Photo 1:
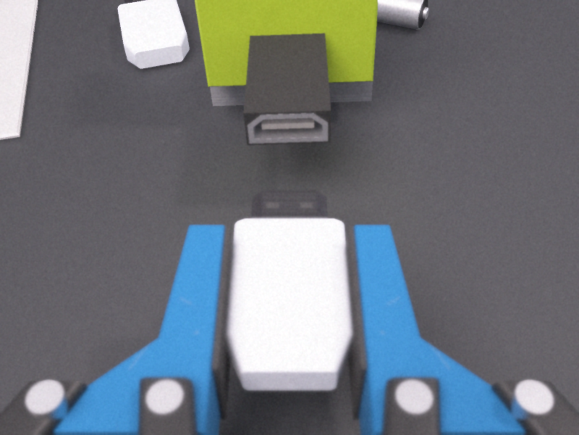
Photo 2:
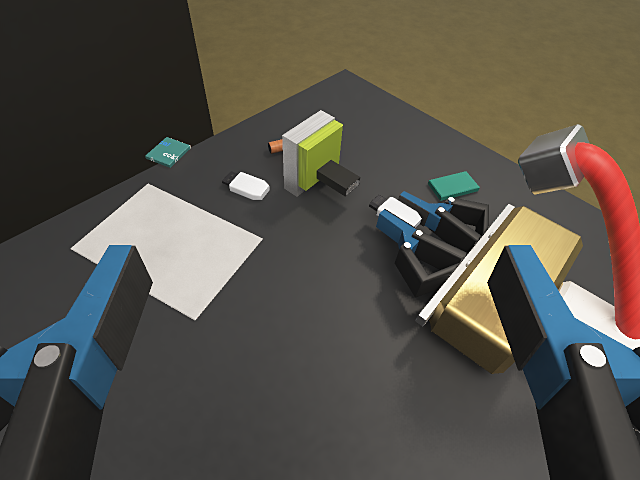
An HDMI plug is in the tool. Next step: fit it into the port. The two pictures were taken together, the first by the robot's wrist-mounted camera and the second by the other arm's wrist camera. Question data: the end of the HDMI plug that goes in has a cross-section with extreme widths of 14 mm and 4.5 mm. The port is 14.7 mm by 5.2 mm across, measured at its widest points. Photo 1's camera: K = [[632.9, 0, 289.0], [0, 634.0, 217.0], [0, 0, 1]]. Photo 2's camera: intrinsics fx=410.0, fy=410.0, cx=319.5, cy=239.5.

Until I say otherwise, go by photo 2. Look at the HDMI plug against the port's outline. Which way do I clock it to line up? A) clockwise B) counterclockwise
B

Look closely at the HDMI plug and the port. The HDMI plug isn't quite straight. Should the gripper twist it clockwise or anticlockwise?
anticlockwise

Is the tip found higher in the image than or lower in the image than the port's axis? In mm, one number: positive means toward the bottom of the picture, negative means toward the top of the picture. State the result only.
0

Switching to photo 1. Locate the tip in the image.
[289, 197]

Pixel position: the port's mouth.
[287, 128]

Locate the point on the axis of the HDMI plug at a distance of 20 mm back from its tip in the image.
[289, 281]

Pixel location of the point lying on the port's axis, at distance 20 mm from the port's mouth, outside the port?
[287, 194]

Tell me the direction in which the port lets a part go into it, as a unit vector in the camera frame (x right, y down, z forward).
[0.00, -0.72, 0.69]

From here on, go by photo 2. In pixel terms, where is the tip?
[374, 199]

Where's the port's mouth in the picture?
[352, 186]

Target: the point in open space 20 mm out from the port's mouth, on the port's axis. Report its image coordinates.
[373, 199]

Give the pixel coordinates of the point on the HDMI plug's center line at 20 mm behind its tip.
[395, 212]

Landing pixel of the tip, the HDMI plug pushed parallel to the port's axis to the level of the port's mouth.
[353, 186]

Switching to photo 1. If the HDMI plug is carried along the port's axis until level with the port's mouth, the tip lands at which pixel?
[289, 128]
